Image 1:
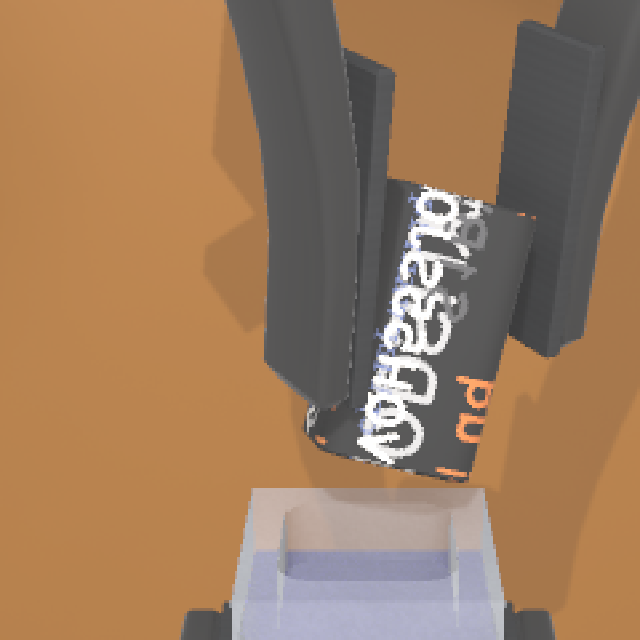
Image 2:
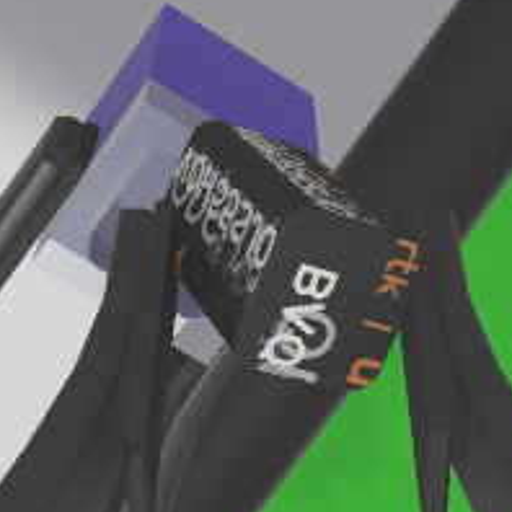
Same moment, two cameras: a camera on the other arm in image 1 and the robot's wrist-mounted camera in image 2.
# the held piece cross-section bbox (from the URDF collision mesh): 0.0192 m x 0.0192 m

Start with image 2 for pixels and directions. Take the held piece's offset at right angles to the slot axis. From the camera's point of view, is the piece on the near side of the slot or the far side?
The near side.

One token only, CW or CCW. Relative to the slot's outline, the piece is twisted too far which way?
CCW

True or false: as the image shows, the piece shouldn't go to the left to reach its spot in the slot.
False

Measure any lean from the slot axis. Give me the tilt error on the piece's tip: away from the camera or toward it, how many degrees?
Away from the camera, 7°

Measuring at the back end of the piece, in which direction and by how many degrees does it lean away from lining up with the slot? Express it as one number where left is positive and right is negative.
-20°

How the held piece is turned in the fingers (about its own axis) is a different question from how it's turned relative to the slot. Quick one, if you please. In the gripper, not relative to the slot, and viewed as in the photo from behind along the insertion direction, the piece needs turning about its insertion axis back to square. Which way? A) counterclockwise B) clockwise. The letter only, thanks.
A

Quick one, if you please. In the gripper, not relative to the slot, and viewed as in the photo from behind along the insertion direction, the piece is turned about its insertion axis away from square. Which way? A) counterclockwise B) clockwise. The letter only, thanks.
B

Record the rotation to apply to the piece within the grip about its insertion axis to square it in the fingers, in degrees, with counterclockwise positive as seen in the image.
+25°
